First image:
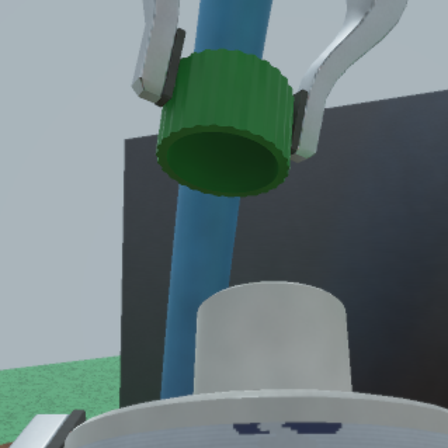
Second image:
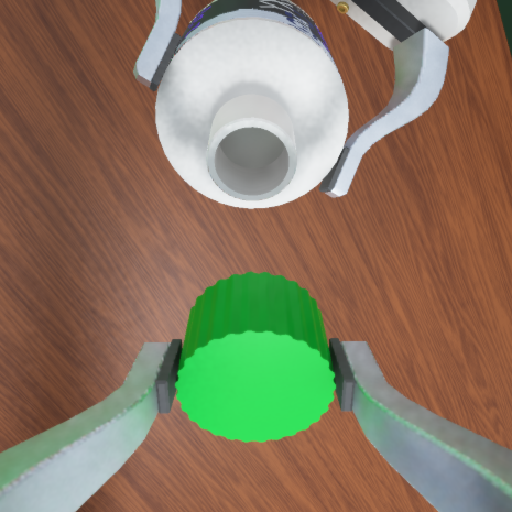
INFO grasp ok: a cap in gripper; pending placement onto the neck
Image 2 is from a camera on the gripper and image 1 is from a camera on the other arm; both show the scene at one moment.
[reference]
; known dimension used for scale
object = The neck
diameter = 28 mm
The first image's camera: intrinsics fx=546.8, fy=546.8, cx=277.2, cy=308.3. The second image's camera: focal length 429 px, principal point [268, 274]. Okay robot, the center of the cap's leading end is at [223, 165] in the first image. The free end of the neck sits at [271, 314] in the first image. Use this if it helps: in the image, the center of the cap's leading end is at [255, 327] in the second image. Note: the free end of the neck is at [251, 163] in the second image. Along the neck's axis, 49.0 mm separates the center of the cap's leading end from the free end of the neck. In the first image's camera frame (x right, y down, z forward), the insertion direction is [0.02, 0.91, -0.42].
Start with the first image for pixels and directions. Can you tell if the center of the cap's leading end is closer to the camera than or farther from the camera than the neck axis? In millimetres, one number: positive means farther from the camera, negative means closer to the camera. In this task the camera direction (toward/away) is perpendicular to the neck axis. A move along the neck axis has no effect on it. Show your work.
The first image: leading end at [223, 165], neck at [271, 314]
The second image: leading end at [255, 327], neck at [251, 163]
Let g be the gap along the axis, d the offset away from the first image's camera, and s the offset to the right in the first image
s ≈ -10.8 mm
In the first image it looks 38.1 mm out along the axis: 0.91 g - 0.41 d - 0.02 s = 38.1
In the second image it looks 40.2 mm out along the axis: 0.47 g + 0.78 d - 0.41 s = 40.2
Solving: g = 49.0 mm, d = 16.3 mm
Answer: 16.3
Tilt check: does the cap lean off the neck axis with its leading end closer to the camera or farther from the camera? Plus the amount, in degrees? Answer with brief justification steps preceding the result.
Leading end at [223, 165]
20 mm back along its center line: [230, 98]
If it were straight, that would be at [224, 106]
The difference has a component of 8.4 px closer to the camera
At about 2.86 px/mm, that's 8.4 / 2.86 = 2.9 mm
Its tail end leans asin(2.9 / 20) = 8° that way, so its leading end points farther from the camera
Answer: farther, 8°
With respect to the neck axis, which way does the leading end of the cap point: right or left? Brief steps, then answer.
Leading end at [223, 165]
20 mm back along its center line: [230, 98]
If it were straight, that would be at [224, 106]
The difference has a component of 5.4 px right
At about 3.76 px/mm, that's 5.4 / 3.76 = 1.4 mm
Its tail end leans asin(1.4 / 20) = 4° that way, so its leading end points left
Answer: left
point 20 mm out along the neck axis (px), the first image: [270, 225]
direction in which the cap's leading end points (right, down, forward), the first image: [-0.06, 0.96, -0.29]
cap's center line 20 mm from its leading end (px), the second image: [256, 388]
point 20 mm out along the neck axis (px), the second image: [251, 198]
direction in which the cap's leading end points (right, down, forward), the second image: [-0.03, -0.54, 0.84]
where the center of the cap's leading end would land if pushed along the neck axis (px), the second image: [256, 216]
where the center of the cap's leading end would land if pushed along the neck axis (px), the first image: [218, 345]
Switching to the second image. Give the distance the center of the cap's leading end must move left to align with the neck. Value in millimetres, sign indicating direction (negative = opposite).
1.7
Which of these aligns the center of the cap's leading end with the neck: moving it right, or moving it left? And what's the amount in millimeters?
left, 1.7 mm
